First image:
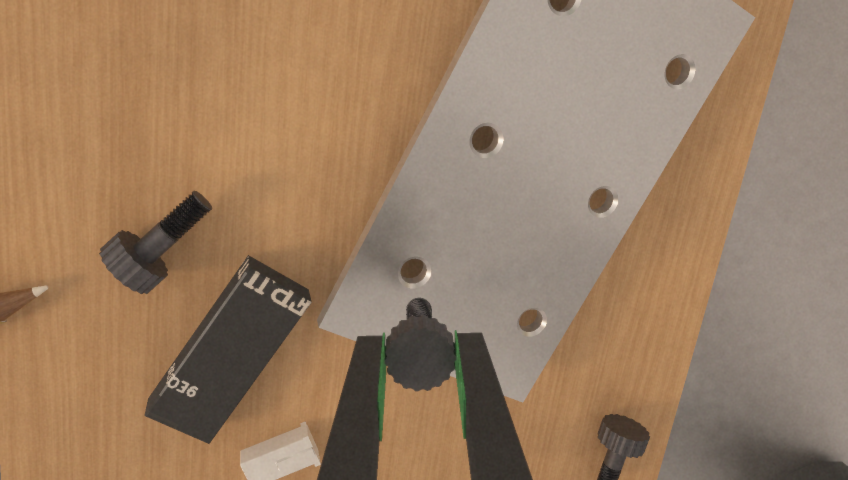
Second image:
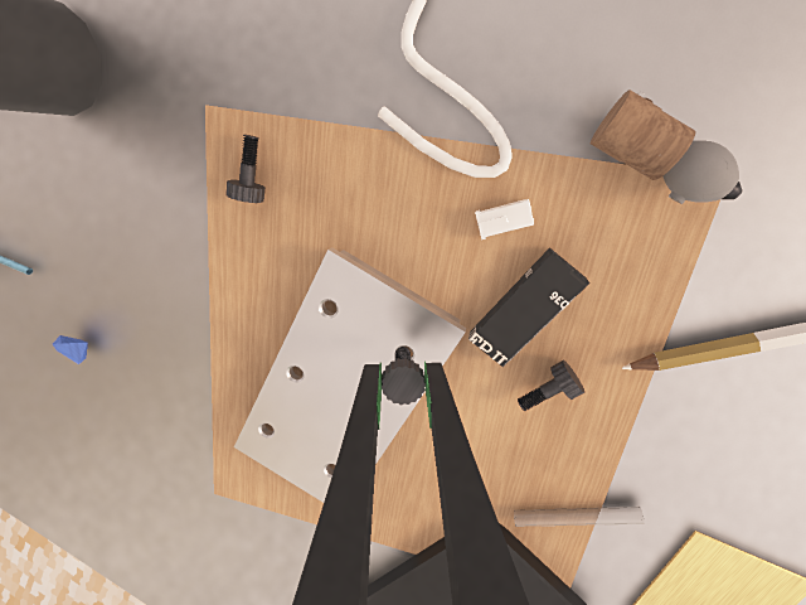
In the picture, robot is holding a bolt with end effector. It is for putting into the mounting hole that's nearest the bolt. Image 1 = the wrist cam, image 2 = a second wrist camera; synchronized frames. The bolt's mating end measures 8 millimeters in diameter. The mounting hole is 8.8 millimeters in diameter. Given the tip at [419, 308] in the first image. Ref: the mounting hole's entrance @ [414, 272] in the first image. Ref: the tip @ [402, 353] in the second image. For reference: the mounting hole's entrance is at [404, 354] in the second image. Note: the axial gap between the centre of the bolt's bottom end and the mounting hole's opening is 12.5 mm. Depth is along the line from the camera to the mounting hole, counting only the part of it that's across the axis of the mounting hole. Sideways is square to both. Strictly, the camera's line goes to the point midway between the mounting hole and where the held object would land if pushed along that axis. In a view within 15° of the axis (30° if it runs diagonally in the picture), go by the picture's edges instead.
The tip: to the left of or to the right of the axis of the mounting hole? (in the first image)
left
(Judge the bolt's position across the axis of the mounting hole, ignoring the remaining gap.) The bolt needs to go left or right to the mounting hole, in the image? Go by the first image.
Right
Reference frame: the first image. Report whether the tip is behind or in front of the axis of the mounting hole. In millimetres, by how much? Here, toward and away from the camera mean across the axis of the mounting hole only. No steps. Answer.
behind, 5.3 mm
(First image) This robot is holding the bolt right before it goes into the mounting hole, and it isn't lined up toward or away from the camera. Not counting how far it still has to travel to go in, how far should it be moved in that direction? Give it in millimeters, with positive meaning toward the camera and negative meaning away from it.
+5.3 mm
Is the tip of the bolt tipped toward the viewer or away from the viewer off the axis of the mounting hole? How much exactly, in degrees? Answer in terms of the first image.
away, 7 degrees
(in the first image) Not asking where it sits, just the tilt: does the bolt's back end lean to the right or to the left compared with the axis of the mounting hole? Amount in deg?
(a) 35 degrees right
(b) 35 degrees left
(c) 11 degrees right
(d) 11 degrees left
d
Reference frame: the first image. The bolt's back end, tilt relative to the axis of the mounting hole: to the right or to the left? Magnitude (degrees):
left, 11 degrees
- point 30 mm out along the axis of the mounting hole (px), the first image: [439, 312]
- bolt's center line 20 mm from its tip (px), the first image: [419, 339]
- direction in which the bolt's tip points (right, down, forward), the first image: [-0.01, -0.33, 0.94]
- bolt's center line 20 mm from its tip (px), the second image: [403, 372]
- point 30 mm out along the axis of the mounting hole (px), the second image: [391, 381]
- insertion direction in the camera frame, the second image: [0.22, -0.31, 0.92]
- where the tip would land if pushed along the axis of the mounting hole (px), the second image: [407, 343]
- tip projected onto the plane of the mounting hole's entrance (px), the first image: [409, 292]
